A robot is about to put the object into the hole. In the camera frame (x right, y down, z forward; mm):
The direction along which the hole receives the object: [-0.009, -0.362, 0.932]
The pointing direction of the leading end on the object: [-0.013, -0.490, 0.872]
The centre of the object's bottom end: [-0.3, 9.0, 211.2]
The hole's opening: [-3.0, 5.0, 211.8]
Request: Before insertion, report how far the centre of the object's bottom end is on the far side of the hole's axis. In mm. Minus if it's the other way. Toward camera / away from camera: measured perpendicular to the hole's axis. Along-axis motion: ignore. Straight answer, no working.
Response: 3

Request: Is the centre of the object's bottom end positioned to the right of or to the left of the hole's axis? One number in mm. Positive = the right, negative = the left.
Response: 3

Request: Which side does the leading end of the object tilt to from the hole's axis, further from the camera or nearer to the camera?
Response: nearer

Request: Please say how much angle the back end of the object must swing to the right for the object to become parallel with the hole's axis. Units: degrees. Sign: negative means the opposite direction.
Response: 0
